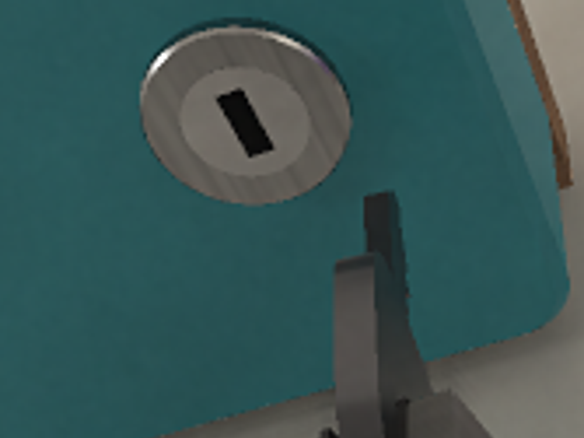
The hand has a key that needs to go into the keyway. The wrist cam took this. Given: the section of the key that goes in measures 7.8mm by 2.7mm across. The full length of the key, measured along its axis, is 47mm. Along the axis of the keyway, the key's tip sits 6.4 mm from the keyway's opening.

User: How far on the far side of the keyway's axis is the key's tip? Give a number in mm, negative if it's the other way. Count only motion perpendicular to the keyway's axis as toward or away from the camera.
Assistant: 4.3

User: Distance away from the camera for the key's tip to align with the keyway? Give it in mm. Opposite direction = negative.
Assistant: -4.3

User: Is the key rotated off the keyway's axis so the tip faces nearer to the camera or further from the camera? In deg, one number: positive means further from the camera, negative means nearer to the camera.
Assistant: -1

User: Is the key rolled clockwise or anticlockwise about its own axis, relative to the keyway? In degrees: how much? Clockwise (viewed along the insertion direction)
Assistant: clockwise, 6 degrees

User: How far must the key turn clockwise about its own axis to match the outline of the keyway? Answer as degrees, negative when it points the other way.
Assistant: -6
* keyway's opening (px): [245, 123]
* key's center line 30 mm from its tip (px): [395, 410]
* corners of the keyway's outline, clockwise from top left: [214, 97], [241, 87], [275, 149], [248, 157]
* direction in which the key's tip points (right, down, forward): [-0.06, -0.79, 0.61]
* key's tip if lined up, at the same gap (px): [241, 160]
